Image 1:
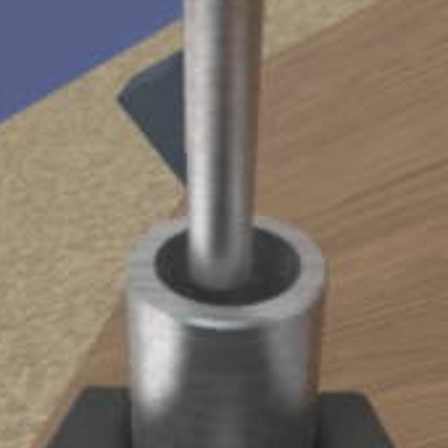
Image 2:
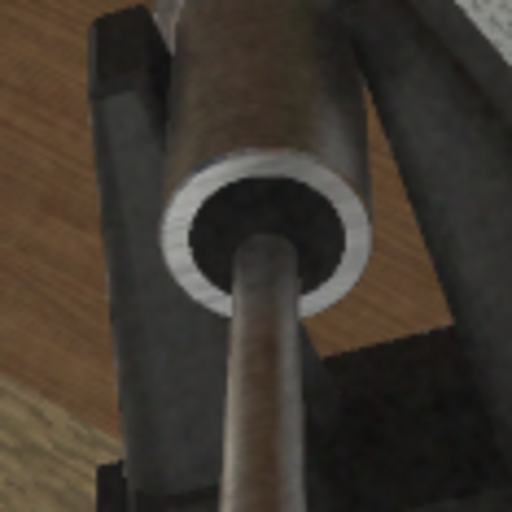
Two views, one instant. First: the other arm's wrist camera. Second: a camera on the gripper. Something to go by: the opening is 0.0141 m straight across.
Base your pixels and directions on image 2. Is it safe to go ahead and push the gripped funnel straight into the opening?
Yes. It's lined up and straight, so slide it straight in.
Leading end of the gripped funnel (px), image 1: (219, 271)
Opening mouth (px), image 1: (227, 262)
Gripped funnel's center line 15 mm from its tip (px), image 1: (222, 127)
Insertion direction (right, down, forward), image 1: [-0.03, 0.80, 0.60]
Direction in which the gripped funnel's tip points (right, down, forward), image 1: [-0.02, 0.80, 0.60]
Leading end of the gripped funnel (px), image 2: (266, 259)
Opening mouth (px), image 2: (267, 241)
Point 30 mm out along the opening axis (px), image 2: (267, 466)
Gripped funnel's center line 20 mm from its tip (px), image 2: (264, 403)
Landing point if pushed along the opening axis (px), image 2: (266, 258)
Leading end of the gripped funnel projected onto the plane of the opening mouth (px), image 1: (219, 273)
